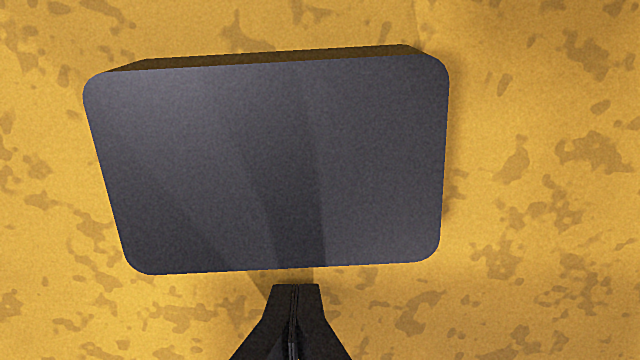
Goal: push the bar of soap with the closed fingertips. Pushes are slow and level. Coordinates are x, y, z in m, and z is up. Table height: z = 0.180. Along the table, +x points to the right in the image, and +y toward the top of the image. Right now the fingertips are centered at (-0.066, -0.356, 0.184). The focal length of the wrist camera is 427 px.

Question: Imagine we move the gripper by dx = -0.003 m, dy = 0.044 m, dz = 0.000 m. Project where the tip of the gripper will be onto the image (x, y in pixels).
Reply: (286, 199)

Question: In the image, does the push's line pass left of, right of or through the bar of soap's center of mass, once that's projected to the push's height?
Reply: Through it

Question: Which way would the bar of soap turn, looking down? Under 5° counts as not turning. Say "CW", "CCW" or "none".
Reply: none

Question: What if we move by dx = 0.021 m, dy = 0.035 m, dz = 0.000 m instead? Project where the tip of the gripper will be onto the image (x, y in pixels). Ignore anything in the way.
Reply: (355, 223)

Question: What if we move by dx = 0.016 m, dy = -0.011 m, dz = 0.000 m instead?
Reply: (339, 327)

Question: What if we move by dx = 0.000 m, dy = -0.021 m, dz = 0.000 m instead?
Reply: (297, 347)

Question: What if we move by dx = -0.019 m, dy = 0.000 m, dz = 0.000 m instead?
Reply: (247, 305)
